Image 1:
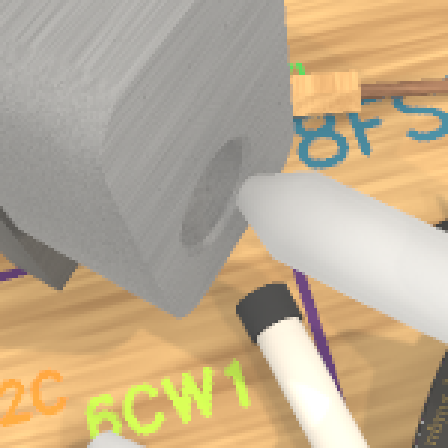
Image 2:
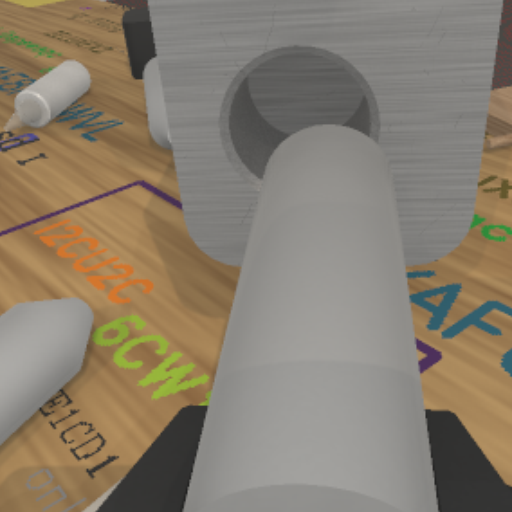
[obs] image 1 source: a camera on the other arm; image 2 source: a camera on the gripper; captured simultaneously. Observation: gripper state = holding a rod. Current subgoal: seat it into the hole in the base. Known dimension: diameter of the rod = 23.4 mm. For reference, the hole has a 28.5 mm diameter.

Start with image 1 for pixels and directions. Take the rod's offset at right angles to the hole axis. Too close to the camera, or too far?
Too far.
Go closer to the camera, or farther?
Closer.
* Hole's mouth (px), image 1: [217, 196]
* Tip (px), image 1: [245, 191]
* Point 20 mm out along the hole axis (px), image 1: [290, 231]
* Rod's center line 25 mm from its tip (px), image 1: [335, 234]
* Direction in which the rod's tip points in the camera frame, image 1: [-0.88, -0.42, 0.23]
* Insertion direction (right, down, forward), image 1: [-0.88, -0.42, 0.23]
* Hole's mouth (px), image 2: [298, 130]
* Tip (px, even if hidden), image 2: [329, 156]
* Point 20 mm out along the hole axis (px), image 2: [291, 172]
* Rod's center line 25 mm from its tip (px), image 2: [325, 217]
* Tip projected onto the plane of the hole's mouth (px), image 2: [329, 149]
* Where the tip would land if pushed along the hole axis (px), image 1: [232, 185]
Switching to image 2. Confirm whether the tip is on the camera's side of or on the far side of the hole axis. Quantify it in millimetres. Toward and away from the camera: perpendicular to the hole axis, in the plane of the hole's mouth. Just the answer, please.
3.3 mm to the far side
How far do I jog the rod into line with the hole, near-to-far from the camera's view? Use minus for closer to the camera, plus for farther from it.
-3.3 mm
